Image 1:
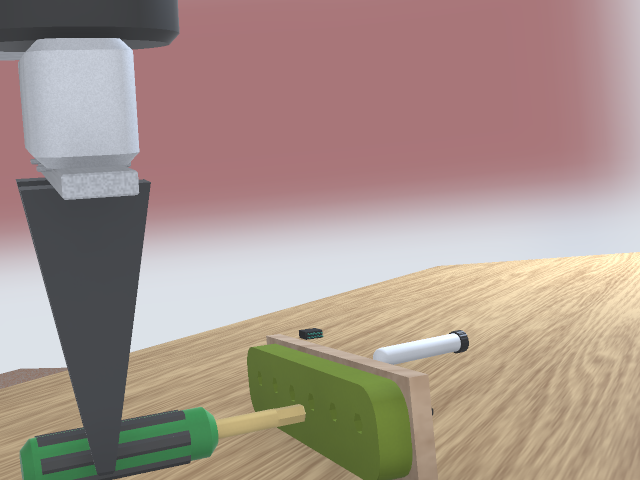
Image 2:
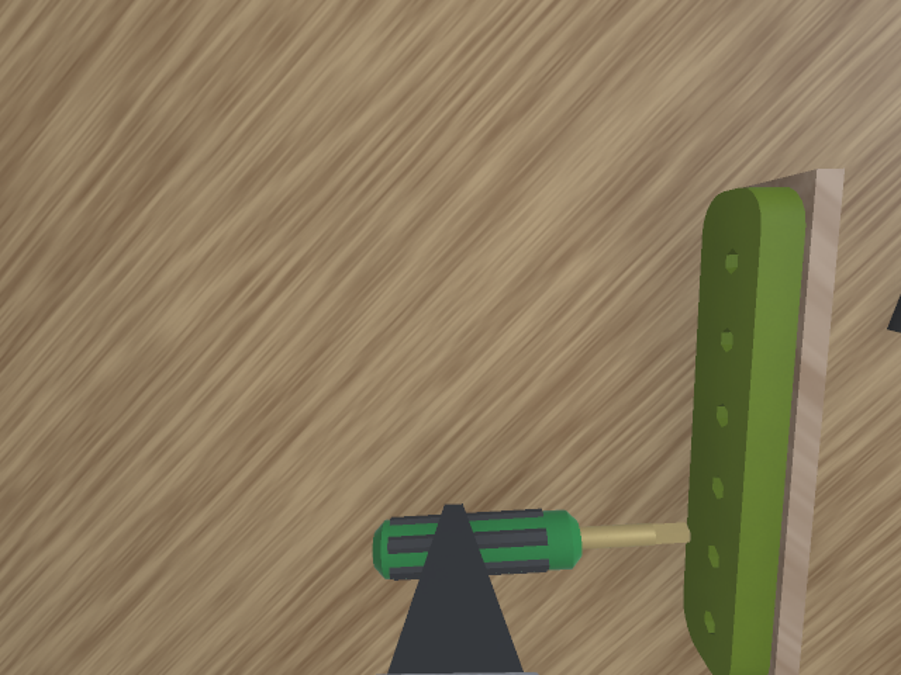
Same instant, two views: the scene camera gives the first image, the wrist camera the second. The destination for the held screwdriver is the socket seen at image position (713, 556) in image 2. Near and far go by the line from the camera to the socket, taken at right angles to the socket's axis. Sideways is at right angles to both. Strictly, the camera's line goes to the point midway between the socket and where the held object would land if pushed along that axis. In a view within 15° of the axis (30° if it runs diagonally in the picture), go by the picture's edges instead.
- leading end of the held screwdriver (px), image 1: (302, 412)
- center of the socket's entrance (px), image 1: (333, 411)
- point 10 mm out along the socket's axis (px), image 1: (305, 416)
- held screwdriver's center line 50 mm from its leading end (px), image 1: (158, 441)
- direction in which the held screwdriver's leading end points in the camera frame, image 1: [0.91, -0.11, 0.39]
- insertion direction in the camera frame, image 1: [0.93, -0.10, 0.34]
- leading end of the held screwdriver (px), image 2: (686, 532)
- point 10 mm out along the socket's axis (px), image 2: (679, 556)
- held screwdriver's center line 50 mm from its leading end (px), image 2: (515, 541)
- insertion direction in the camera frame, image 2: [1.00, -0.02, -0.01]
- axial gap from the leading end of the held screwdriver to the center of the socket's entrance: 8 mm
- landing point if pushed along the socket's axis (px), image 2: (714, 531)
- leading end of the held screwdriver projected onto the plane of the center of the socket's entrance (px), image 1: (325, 408)
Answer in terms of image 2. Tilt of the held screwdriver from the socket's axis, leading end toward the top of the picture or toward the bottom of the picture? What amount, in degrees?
up, 2 deg
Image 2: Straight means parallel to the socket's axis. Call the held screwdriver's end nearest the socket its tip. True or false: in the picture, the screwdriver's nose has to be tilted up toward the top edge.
False
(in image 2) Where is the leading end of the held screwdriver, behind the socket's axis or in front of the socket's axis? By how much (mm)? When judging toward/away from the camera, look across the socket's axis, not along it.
in front, 4 mm
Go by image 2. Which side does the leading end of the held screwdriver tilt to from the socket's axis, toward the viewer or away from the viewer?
toward
